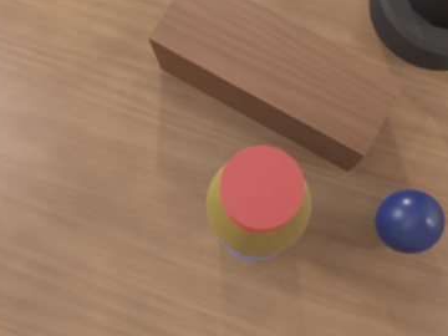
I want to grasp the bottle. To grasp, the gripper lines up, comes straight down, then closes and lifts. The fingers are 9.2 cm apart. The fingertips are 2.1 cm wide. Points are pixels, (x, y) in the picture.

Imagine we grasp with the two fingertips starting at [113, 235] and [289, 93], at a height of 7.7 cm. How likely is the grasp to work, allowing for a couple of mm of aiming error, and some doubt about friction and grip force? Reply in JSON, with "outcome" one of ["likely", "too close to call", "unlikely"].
{"outcome": "unlikely"}
